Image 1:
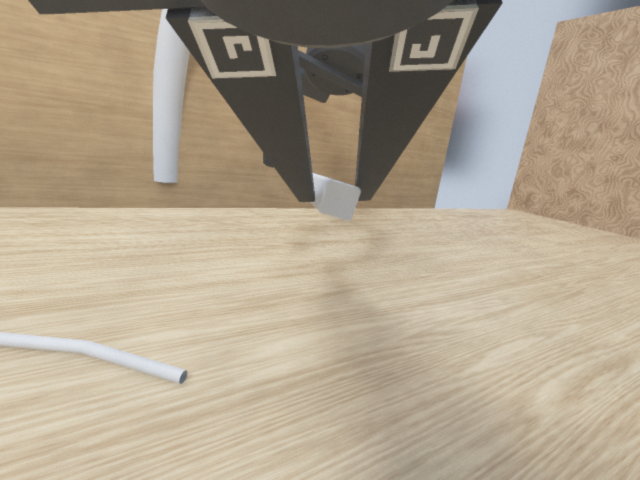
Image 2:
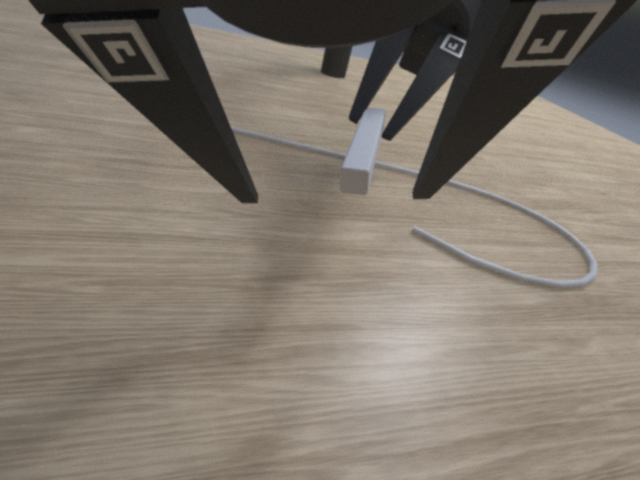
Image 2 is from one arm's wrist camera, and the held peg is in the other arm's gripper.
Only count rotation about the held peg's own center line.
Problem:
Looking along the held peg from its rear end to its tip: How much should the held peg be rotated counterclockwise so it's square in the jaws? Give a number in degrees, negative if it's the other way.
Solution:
19
